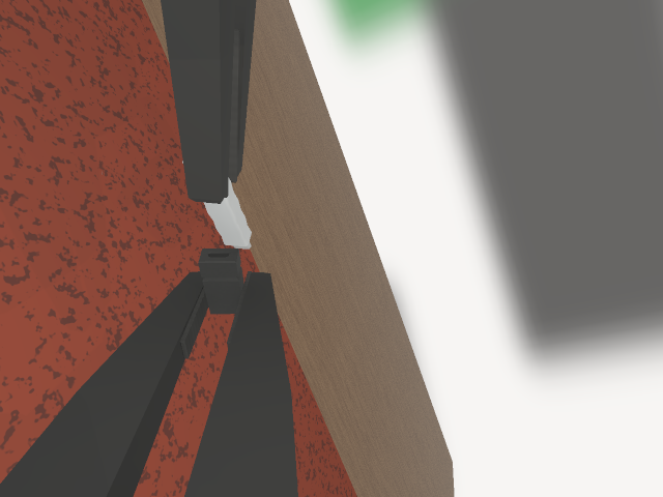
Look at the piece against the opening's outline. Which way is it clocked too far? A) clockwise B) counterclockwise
A

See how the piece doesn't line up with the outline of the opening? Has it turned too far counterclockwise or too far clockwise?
clockwise

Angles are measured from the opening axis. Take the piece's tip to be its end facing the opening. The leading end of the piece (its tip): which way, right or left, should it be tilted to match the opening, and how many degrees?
Left, 10°

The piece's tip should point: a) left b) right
a

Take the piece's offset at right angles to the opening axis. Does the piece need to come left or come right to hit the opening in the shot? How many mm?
Left, 6.9 mm

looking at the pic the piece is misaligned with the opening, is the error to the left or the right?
to the right

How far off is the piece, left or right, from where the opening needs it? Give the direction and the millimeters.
6.9 mm right

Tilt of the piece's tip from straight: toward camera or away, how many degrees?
Away, 16°
